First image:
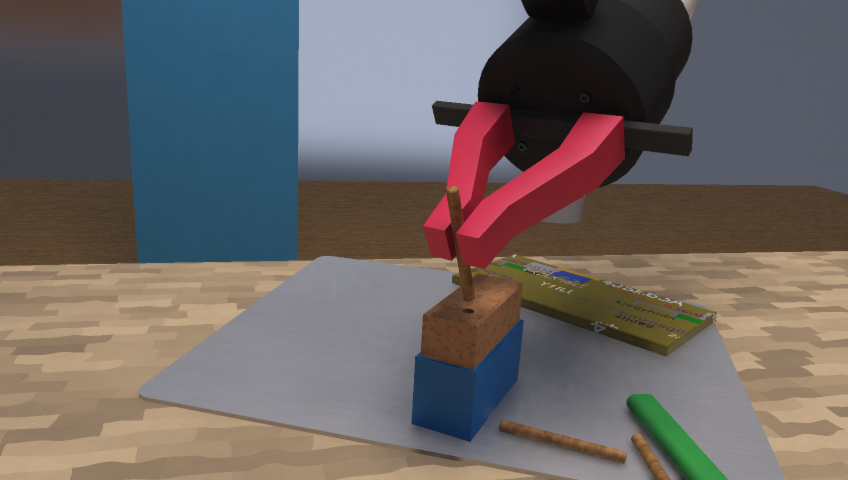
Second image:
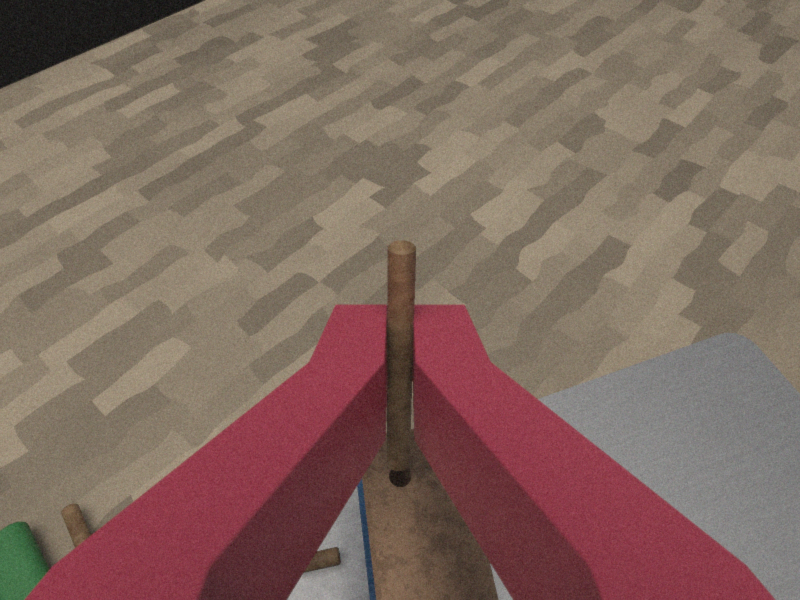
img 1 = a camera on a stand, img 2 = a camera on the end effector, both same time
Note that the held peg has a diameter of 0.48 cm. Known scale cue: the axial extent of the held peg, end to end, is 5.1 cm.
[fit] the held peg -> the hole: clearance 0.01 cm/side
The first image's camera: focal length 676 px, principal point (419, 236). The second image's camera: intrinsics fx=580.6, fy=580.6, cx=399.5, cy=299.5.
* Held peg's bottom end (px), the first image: (469, 298)
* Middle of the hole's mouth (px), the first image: (468, 310)
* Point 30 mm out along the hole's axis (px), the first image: (473, 240)
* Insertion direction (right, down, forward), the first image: [-0.05, 0.96, 0.27]
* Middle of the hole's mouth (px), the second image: (400, 475)
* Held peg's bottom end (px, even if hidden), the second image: (398, 463)
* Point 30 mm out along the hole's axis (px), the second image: (400, 414)
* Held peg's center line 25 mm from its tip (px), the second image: (399, 370)
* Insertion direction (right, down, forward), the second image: [0.00, 0.60, 0.80]
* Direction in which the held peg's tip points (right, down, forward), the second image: [-0.01, 0.85, 0.53]
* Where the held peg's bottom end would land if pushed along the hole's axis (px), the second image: (398, 473)
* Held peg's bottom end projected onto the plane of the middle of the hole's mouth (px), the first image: (468, 311)
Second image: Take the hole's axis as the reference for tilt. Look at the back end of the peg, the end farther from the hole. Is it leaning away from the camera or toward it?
Away
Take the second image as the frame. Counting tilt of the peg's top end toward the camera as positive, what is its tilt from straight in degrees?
-21°
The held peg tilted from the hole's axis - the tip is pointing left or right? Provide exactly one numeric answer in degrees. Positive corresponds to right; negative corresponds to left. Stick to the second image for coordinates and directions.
-1
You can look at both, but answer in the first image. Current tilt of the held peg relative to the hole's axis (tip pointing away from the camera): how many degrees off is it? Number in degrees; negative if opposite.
18
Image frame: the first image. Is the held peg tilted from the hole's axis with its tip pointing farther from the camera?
Yes
